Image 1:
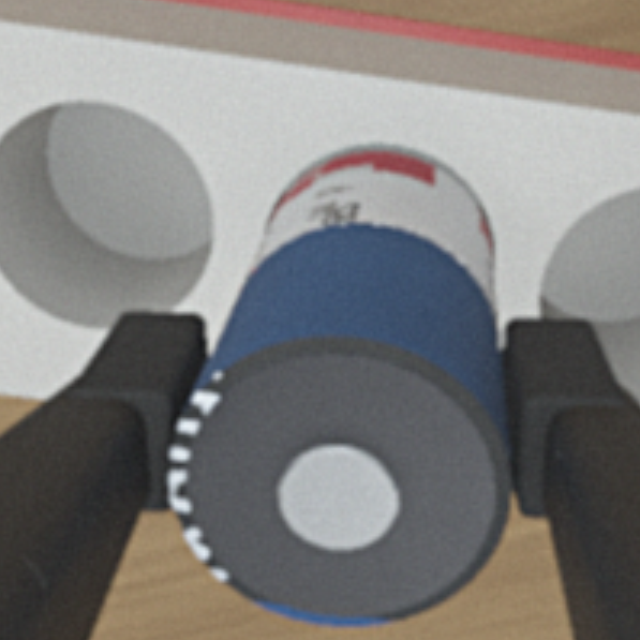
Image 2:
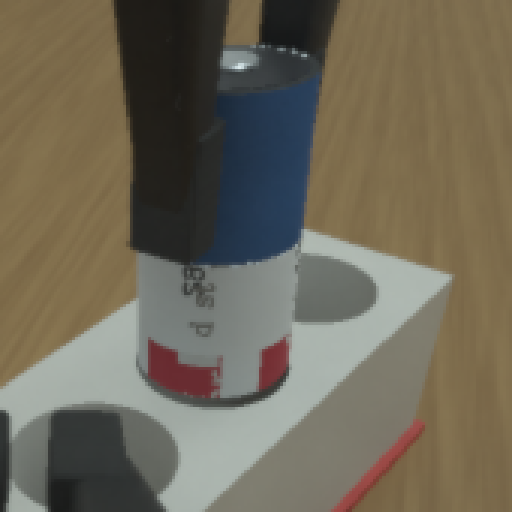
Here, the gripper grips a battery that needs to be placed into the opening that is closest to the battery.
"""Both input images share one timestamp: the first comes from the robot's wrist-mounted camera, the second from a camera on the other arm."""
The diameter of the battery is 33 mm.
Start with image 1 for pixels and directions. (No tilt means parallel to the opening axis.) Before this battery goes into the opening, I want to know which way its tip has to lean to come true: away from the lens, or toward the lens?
Away from the lens
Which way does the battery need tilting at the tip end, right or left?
Left
